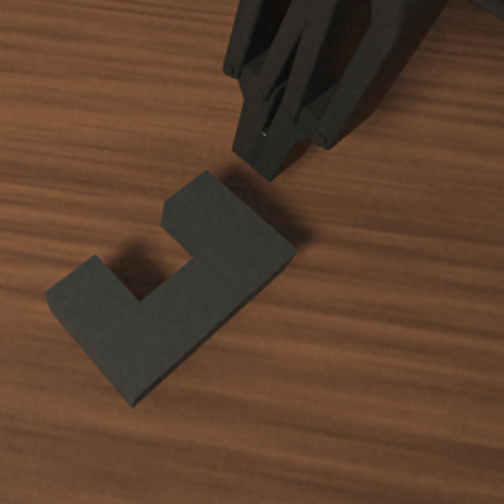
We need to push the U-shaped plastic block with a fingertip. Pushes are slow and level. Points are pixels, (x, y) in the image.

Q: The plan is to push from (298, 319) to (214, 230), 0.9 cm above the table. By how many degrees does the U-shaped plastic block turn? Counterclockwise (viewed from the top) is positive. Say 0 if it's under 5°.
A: 40
